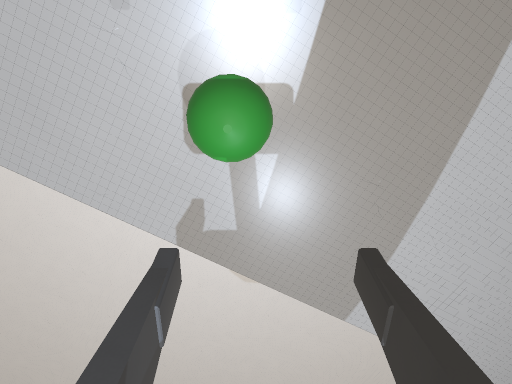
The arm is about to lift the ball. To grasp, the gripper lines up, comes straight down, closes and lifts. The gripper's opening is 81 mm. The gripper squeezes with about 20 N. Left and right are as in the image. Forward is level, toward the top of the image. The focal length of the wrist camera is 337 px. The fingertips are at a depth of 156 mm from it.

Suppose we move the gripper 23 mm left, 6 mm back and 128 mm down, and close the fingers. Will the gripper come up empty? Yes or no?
Yes

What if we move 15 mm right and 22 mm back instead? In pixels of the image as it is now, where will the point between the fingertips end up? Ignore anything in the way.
[298, 302]

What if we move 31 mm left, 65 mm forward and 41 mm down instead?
[203, 107]
